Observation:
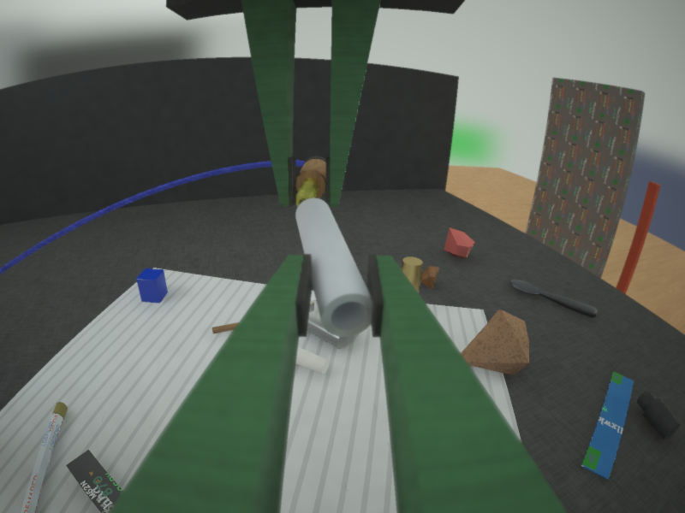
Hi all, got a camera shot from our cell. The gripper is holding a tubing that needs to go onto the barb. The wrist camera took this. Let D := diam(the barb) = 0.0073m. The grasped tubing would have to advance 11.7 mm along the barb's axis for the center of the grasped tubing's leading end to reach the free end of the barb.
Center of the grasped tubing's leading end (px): (312, 214)
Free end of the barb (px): (303, 202)
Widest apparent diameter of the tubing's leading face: 35 px
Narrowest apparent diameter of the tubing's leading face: 31 px
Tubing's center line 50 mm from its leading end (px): (344, 302)
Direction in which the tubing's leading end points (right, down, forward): [-0.21, -0.49, 0.85]
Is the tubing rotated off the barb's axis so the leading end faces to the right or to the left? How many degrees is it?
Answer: Left, 14 degrees
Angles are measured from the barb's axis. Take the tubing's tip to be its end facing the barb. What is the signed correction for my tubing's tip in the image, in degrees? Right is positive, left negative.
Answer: 14°
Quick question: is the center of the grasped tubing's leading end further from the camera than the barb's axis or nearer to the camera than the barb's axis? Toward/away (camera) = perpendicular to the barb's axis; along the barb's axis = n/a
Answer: Nearer
